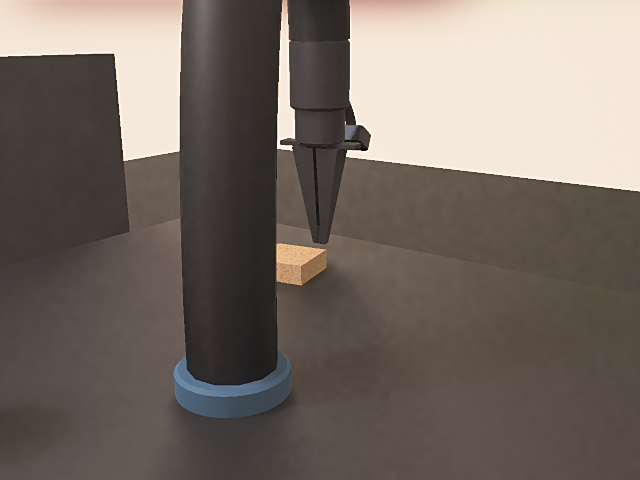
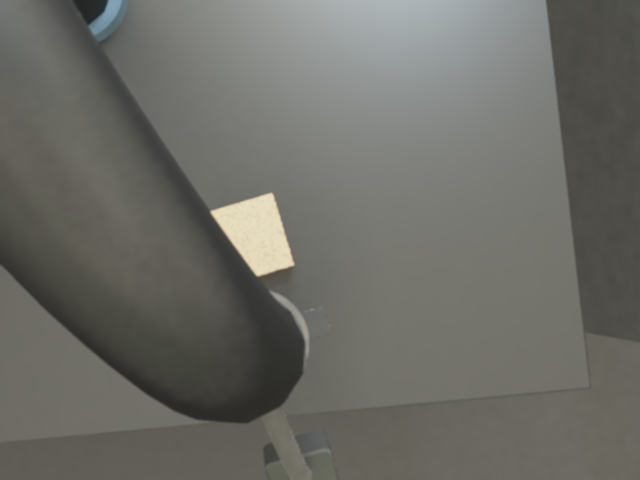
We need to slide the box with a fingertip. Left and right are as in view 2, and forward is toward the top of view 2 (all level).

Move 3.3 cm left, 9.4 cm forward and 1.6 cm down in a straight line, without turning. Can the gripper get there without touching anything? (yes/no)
no
